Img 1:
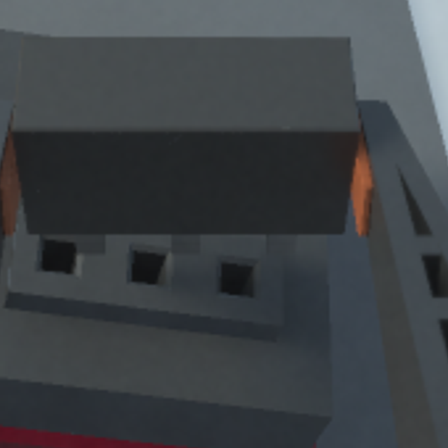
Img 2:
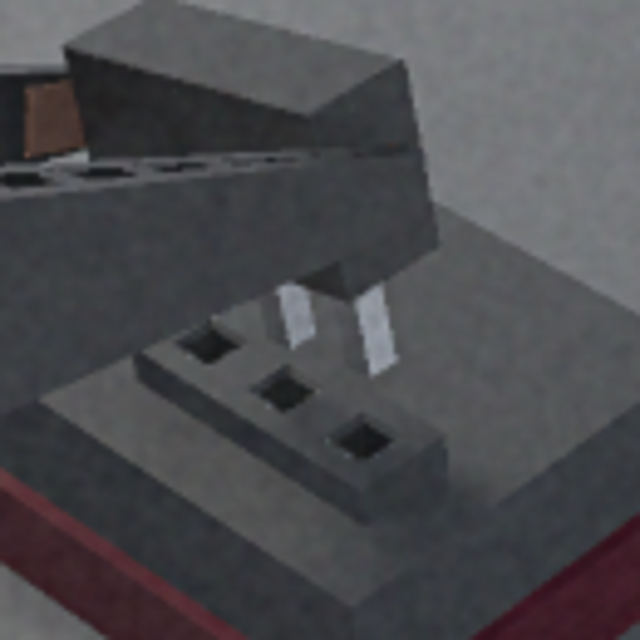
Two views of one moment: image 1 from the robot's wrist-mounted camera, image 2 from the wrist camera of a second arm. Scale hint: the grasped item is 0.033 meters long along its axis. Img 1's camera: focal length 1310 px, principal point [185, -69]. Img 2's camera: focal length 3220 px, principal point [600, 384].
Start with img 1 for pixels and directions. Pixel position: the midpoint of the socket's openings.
[150, 265]
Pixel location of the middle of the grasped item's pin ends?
[185, 241]
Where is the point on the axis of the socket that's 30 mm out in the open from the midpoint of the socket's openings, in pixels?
[193, 145]
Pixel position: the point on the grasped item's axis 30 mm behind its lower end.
[185, 98]
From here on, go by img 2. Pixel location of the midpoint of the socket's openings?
[285, 388]
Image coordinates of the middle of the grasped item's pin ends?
[291, 337]
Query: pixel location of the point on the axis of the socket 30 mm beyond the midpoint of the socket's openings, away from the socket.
[258, 159]
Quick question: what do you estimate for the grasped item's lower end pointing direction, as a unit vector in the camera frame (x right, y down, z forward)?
[0.14, 0.85, 0.50]
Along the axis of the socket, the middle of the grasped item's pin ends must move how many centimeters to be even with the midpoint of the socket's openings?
0.92 cm
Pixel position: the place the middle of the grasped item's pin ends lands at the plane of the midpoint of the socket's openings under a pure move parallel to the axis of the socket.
[299, 404]
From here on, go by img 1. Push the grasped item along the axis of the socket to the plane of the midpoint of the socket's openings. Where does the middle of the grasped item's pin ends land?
[172, 274]
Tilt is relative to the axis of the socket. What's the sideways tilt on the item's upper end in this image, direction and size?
Left, 11°
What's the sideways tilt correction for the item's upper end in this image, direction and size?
Right, 11°
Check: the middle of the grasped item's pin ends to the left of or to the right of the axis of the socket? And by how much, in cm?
Right, 0.32 cm
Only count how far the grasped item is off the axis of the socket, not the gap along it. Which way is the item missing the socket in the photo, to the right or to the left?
It's missing it to the right.
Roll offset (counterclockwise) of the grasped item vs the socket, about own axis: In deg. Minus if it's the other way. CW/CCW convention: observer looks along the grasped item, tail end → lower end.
2
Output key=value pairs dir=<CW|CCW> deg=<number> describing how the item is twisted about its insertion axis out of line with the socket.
dir=CCW deg=2
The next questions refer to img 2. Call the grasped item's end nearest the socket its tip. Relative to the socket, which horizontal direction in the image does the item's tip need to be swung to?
Left
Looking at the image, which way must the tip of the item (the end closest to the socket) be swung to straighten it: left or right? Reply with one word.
left
